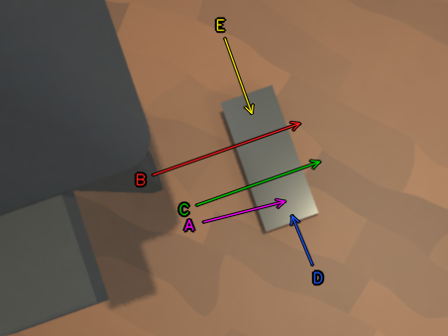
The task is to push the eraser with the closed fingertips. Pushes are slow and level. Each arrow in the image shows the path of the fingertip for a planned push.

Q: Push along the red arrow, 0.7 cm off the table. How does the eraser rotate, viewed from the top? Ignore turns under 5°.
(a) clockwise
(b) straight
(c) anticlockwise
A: a

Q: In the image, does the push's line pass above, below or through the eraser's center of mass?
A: Above it

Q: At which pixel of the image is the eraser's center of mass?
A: (269, 160)

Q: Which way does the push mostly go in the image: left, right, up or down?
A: right

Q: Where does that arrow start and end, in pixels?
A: From (152, 175) to (299, 123)
